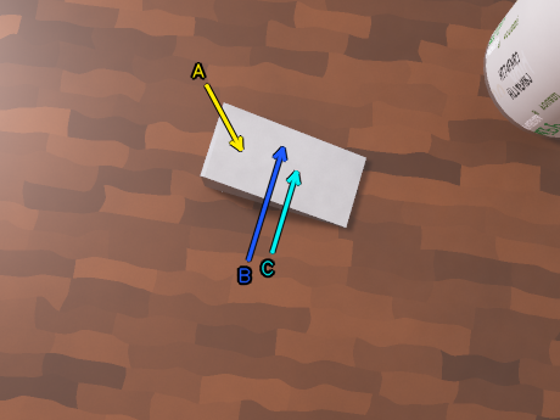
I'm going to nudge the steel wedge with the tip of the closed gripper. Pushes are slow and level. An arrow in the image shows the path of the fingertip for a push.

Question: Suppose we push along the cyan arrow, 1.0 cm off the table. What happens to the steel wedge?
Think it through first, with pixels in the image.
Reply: The push goes from (272, 251) to (296, 172).
In the image, it goes mostly up.
The center of mass is at (266, 163).
The push's line passes right of the center of mass.
Pushing up, right of the center of mass, turns it counterclockwise.
Answer: It slides, and turns counterclockwise by about 35° (seen from above).
